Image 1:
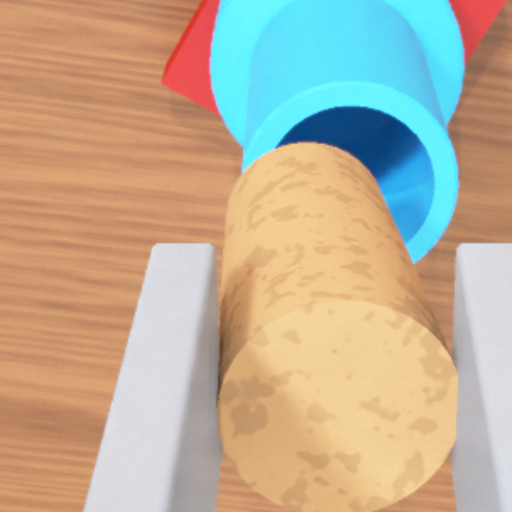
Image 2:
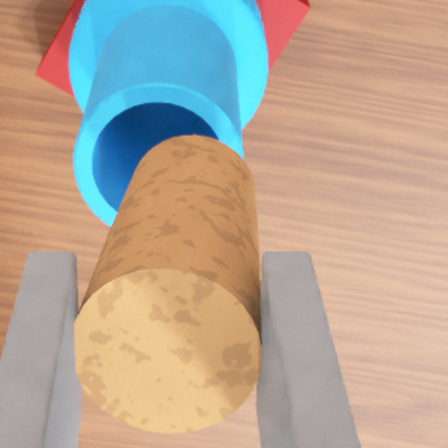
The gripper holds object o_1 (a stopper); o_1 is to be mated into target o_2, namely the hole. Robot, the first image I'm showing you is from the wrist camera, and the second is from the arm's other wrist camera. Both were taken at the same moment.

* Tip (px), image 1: (305, 217)
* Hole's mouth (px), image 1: (350, 186)
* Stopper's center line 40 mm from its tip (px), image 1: (338, 398)
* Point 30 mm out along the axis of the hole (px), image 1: (361, 299)
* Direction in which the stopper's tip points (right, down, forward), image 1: [-0.09, -0.40, 0.91]
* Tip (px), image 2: (193, 193)
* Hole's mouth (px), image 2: (158, 165)
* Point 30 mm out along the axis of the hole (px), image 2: (148, 258)
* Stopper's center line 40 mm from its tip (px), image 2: (167, 342)
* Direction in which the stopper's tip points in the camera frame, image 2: [0.09, -0.45, 0.89]
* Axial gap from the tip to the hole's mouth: 10 mm
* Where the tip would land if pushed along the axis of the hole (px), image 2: (193, 167)
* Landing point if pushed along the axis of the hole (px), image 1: (304, 185)

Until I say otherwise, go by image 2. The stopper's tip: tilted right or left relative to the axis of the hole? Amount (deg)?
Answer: Right, 3°

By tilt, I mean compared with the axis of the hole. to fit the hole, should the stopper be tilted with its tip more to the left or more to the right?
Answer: left
